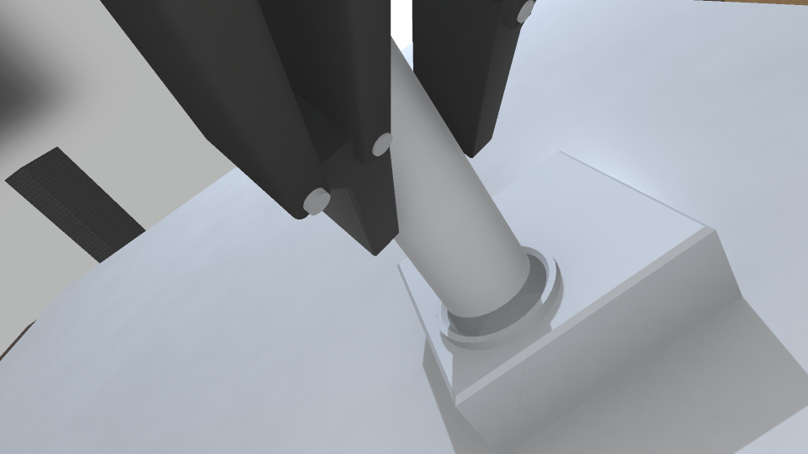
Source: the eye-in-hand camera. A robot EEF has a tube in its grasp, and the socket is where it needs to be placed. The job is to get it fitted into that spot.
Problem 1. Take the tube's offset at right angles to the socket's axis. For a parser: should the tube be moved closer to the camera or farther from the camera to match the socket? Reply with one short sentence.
It should be moved closer to the camera.
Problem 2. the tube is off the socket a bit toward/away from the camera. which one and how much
away, 1.3 mm
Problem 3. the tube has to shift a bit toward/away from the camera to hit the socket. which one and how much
toward, 1.3 mm
